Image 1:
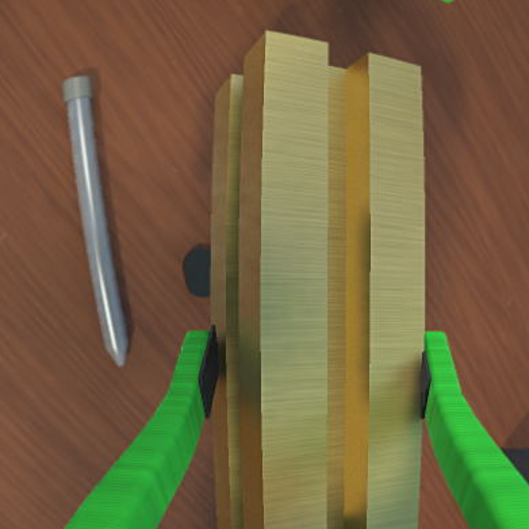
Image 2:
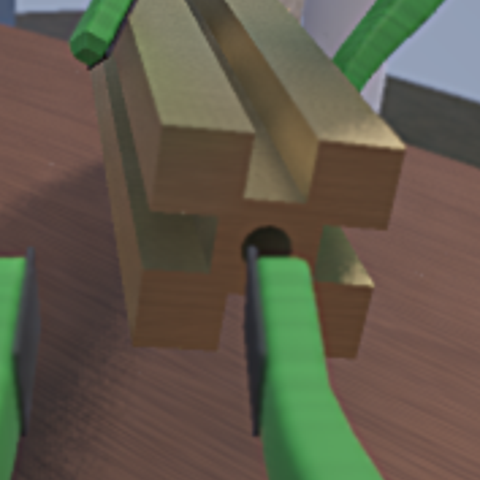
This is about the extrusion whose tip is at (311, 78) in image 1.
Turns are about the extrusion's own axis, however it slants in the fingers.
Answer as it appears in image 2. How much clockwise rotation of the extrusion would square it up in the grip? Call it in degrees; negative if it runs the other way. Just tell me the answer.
+26
